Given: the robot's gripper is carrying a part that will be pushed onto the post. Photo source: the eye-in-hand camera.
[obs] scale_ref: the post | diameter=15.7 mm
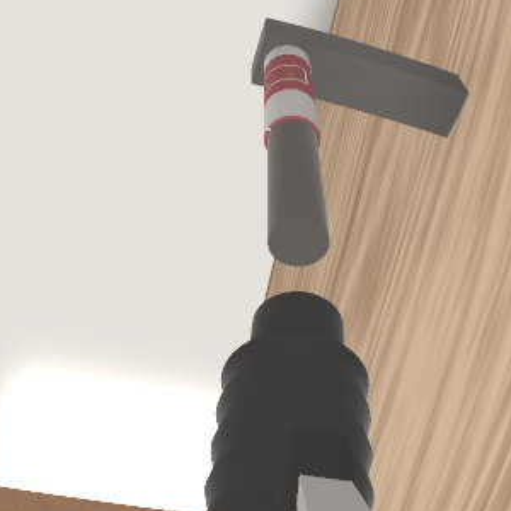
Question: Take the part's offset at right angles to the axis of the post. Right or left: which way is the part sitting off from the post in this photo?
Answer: left
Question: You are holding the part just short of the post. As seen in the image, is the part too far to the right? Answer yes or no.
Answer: No
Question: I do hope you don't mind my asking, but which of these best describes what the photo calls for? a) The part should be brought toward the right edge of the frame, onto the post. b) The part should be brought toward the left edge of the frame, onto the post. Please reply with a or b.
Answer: a
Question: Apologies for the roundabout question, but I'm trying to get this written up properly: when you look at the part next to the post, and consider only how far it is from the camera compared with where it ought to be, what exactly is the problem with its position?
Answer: It's too far from the camera
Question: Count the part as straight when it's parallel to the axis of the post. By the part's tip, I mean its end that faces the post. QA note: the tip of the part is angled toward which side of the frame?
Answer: Right
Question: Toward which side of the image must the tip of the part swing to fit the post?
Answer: Left
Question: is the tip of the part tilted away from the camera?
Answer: yes
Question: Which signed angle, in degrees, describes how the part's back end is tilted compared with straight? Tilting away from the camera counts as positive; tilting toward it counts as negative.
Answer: -4°
